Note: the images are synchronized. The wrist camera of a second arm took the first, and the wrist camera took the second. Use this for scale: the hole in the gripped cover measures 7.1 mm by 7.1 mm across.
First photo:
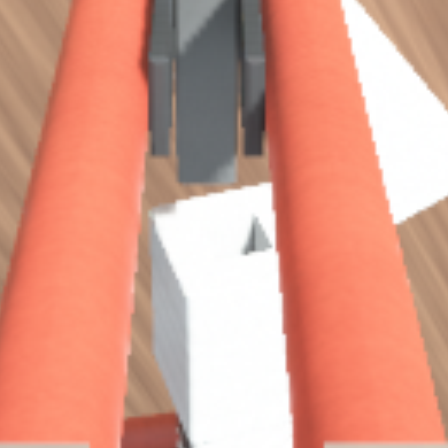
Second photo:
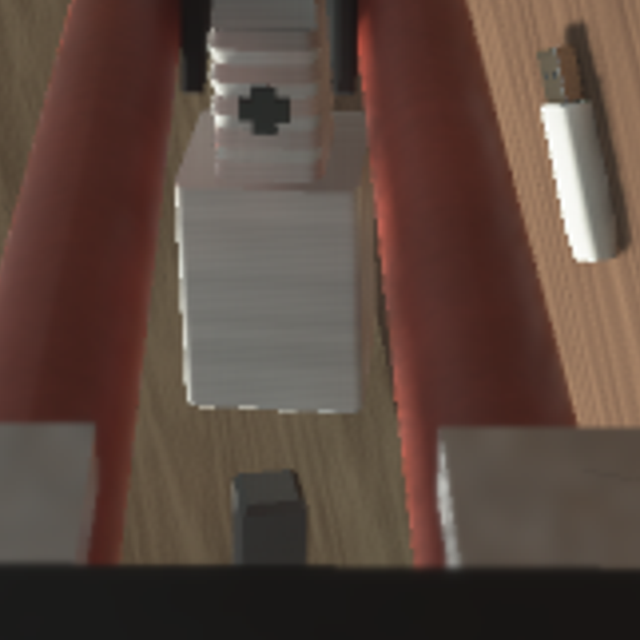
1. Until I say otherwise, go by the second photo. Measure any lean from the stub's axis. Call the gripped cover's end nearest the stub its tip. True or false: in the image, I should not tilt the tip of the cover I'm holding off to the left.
False

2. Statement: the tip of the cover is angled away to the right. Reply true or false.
true

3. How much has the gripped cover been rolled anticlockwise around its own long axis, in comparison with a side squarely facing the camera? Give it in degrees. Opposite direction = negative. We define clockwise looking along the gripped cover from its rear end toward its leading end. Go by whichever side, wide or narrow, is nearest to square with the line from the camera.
-8

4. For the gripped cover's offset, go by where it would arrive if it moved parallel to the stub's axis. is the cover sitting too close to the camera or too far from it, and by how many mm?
too far from the camera, 3.7 mm

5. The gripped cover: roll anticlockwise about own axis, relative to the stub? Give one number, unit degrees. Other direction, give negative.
-17

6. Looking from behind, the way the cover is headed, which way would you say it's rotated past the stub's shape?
Clockwise.

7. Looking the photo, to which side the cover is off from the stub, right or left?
Right

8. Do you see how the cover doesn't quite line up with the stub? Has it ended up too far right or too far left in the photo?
It's ended up too far right.
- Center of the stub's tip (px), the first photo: [206, 169]
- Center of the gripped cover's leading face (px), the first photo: [235, 236]
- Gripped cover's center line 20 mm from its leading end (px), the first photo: [235, 361]
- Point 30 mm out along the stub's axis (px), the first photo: [206, 359]
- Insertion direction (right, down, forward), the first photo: [0.00, -0.83, -0.56]
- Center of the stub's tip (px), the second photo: [269, 486]
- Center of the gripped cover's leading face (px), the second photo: [284, 362]
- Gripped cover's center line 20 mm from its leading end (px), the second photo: [277, 178]
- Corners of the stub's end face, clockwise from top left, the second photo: [238, 472], [291, 467], [301, 500], [247, 506]
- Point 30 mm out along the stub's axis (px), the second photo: [271, 213]
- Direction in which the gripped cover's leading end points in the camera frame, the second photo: [0.04, 0.95, 0.31]
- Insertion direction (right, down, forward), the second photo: [0.00, 0.95, 0.31]
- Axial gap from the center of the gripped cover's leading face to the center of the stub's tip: 11.7 mm
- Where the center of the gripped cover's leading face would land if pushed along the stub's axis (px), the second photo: [283, 463]
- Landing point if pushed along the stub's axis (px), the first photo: [236, 158]
